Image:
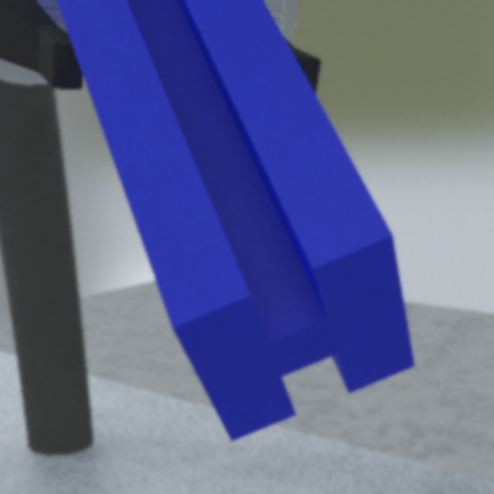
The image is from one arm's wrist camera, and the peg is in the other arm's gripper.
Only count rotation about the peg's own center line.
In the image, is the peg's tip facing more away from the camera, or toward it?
Toward

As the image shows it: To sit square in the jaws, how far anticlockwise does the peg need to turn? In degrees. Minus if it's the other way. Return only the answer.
-30

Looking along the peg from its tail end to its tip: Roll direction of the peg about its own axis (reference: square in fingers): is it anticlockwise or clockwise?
Clockwise
